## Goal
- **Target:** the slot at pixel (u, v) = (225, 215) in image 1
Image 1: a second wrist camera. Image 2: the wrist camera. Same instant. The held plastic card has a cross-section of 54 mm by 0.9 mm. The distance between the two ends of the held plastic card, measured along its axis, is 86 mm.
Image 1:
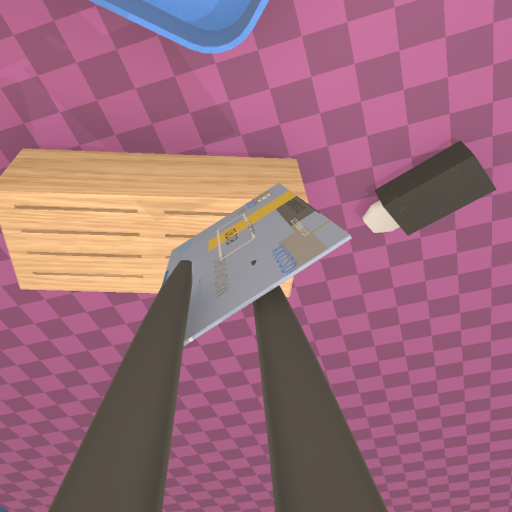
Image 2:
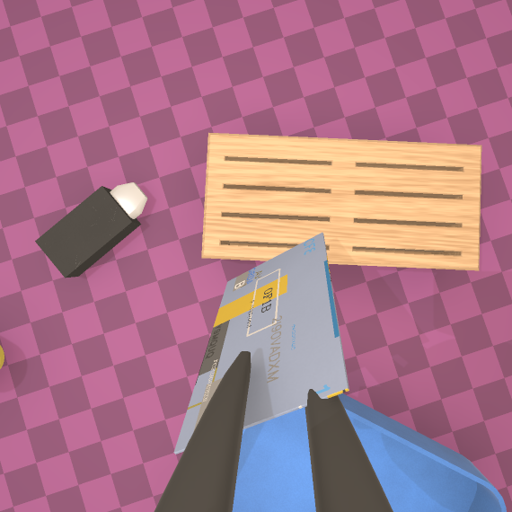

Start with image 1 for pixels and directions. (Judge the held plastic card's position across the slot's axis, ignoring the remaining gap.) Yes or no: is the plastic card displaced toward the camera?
Yes
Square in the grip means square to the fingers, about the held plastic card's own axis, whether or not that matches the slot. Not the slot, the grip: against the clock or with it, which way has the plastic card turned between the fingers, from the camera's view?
against
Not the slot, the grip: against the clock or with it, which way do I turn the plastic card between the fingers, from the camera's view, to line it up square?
with
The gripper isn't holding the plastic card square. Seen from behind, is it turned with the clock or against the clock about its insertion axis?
It's turned against the clock.
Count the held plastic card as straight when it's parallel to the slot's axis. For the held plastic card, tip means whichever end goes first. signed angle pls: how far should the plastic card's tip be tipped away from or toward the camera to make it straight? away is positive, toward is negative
-30°
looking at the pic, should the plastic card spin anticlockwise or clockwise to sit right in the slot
clockwise
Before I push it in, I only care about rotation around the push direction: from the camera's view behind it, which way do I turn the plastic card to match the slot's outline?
Clockwise
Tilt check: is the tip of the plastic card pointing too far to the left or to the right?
left
